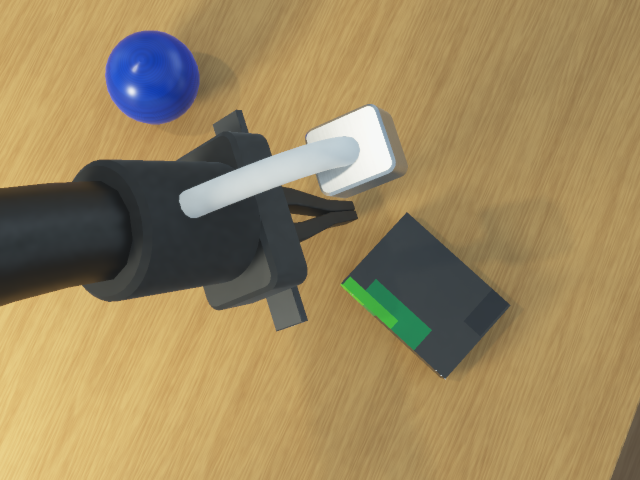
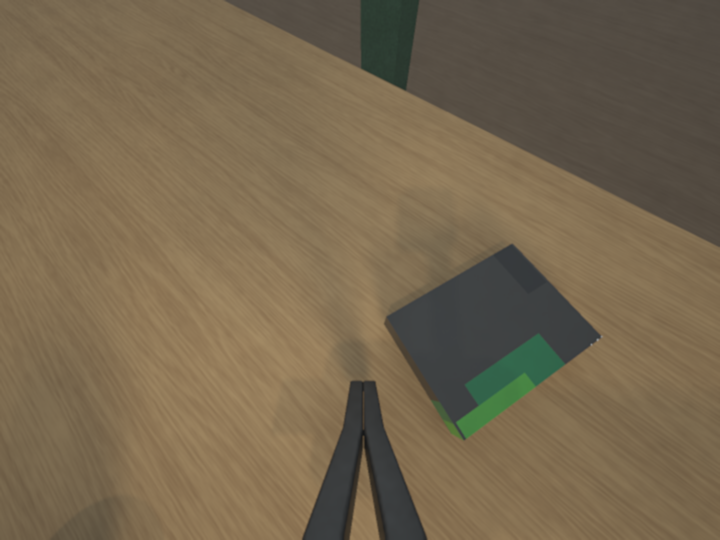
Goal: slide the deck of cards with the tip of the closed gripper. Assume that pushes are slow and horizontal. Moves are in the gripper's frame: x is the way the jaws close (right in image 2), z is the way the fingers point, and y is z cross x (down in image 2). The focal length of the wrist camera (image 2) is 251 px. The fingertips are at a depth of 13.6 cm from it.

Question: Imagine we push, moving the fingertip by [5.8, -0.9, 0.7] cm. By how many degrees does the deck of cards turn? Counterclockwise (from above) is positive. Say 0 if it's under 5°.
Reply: 13
